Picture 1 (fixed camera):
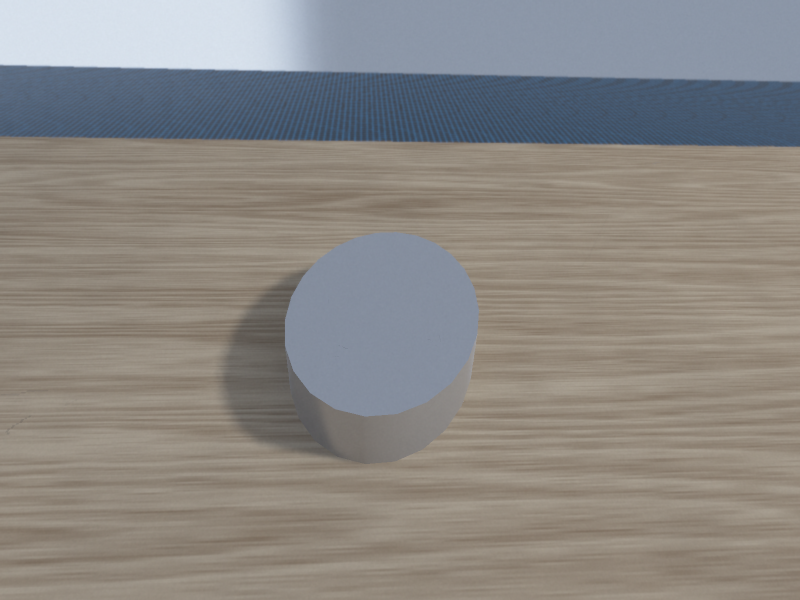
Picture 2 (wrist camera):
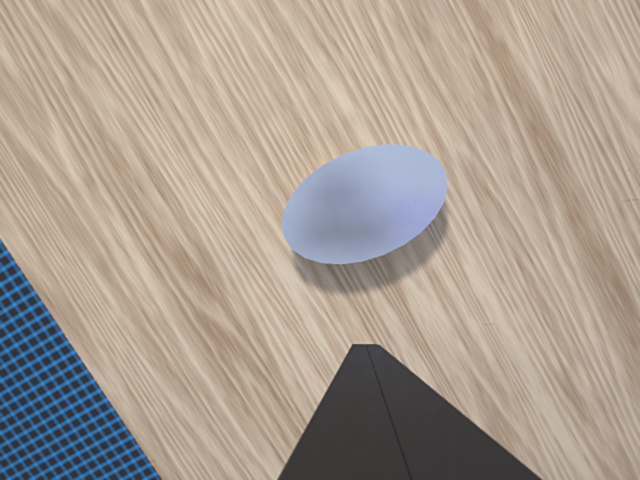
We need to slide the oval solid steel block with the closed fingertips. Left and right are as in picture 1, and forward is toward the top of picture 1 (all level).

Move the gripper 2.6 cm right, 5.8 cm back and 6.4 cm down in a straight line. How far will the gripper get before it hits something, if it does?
All the way
